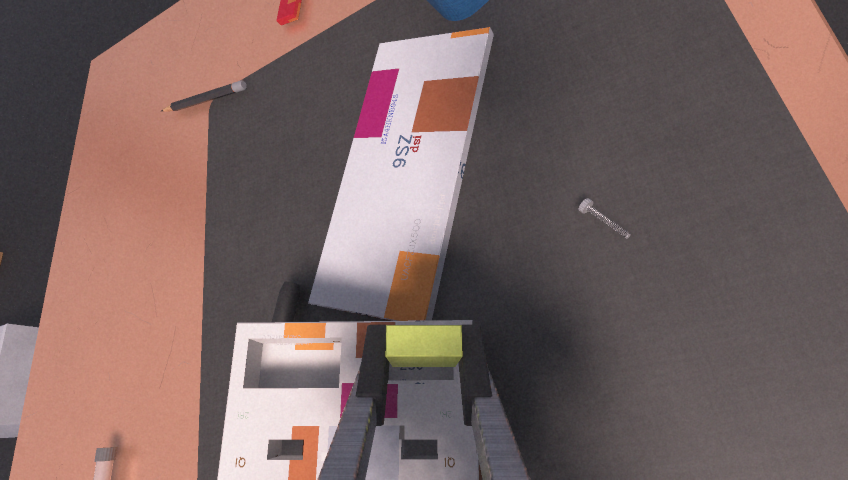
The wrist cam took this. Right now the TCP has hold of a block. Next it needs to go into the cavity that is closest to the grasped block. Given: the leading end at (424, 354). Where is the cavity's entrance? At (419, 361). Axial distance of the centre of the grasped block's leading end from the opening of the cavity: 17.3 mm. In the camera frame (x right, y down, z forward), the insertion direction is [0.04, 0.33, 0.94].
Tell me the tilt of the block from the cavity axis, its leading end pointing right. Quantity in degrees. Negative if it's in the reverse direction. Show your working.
Leading end at (424, 354)
30 mm back along its center line: (424, 344)
If it were straight, that would be at (420, 345)
The difference has a component of 3.5 px right
At about 2.92 px/mm, that's 3.5 / 2.92 = 1.2 mm
Its tail end leans asin(1.2 / 30) = 2° that way, so its leading end points left
So: -2

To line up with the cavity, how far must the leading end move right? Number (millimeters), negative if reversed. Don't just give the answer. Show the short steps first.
Leading end at (424, 354), cavity at (419, 361)
Gap along the axis ≈ 17.3 mm
Pushed straight in, it lands at (425, 358)
Its miss has a component of 6.2 px right
Scale that way ≈ 2.29 px/mm
Offset = 6.2 / 2.29 = 2.7 mm
So: -2.7

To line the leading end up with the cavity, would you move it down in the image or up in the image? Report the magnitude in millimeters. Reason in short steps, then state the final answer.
Leading end at (424, 354), cavity at (419, 361)
Gap along the axis ≈ 17.3 mm
Pushed straight in, it lands at (425, 358)
Its miss has a component of 3.2 px up in the image
Scale that way ≈ 2.36 px/mm
Offset = 3.2 / 2.36 = 1.4 mm
So: 1.4 mm down
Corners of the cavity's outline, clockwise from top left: (385, 344), (453, 343), (454, 379), (384, 380)
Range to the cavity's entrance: 21.4 cm
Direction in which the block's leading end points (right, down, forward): [0.00, 0.34, 0.94]
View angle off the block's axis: 7°
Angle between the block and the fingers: 48°
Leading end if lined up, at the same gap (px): (417, 357)
